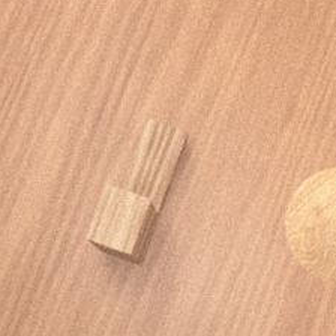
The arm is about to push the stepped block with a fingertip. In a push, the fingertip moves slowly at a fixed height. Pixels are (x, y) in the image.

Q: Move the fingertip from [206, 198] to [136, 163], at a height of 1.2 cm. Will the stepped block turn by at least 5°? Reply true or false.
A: true
